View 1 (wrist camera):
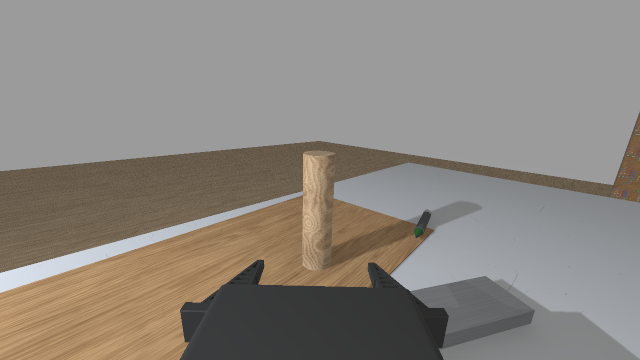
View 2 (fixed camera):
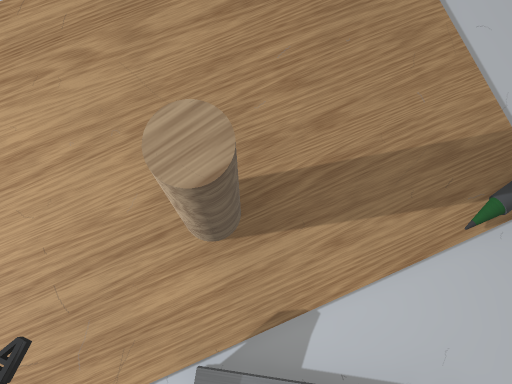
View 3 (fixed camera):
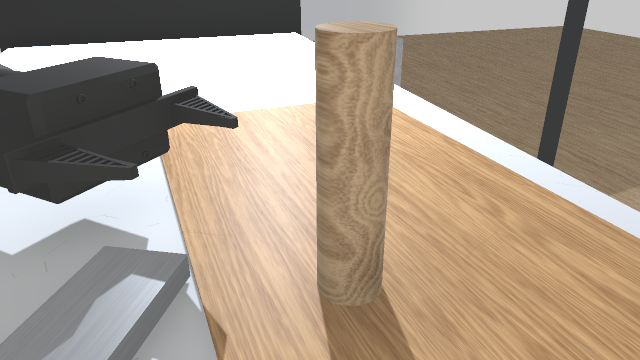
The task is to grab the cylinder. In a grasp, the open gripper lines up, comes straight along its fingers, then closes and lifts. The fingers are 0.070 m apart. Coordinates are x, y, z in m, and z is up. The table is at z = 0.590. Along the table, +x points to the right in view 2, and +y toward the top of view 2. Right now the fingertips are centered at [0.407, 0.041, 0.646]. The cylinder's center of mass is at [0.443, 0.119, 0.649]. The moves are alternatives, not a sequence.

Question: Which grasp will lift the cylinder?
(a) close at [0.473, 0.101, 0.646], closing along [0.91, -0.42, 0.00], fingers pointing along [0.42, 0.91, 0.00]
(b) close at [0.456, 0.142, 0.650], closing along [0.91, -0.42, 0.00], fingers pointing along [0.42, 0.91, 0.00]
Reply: (b)

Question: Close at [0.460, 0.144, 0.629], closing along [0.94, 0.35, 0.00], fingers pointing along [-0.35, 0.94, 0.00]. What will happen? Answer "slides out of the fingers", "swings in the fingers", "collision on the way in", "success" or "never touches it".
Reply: collision on the way in

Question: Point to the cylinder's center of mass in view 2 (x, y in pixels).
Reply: [203, 186]

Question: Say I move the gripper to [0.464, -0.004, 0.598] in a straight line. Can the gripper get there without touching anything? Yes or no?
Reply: No

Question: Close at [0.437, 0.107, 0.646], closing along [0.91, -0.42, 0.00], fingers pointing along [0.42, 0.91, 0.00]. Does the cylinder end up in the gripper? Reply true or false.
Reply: false

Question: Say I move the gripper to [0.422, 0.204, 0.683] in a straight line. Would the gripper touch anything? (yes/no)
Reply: yes
